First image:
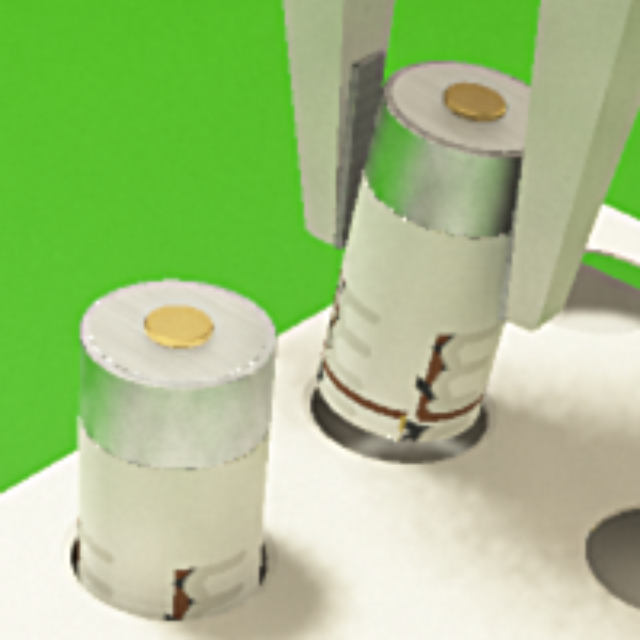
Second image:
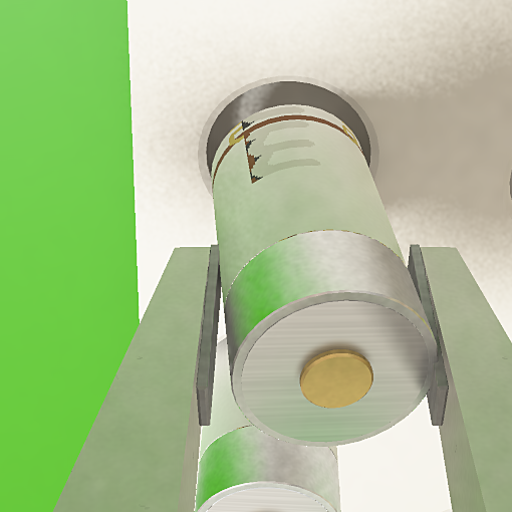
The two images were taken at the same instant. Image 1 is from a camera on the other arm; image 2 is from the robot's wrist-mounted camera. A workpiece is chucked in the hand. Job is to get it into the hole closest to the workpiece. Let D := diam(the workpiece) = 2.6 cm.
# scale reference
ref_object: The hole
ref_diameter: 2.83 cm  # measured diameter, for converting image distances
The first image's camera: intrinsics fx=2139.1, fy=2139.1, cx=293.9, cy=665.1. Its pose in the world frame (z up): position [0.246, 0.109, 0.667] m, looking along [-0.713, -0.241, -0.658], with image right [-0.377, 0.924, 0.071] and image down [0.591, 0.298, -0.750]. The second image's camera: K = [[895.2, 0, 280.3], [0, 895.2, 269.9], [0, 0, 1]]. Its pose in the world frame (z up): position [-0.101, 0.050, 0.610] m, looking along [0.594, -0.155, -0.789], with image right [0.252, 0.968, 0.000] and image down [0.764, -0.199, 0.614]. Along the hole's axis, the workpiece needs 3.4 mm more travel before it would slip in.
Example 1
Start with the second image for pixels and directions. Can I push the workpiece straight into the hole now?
No. Tilt the workpiece's back end 6 degrees to the left, pivoting on its tip. Shift the workpiece 1 mm toward the viewer. Then push it straight in.
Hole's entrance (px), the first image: (400, 406)
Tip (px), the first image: (398, 391)
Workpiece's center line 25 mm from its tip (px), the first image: (434, 256)
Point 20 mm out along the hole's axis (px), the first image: (413, 296)
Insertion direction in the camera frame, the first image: [-0.07, 0.75, 0.66]
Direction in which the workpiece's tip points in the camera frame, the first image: [-0.18, 0.71, 0.68]
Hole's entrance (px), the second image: (288, 159)
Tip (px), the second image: (288, 174)
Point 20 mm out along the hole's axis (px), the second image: (289, 226)
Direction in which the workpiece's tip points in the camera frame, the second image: [-0.11, -0.58, 0.80]
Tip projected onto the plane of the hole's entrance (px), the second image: (288, 164)
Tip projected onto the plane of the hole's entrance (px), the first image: (396, 408)

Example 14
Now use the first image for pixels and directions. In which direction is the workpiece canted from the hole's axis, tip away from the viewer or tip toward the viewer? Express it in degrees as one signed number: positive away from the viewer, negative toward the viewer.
+2

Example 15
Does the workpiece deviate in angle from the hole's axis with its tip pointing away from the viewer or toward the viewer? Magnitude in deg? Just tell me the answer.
2 degrees away
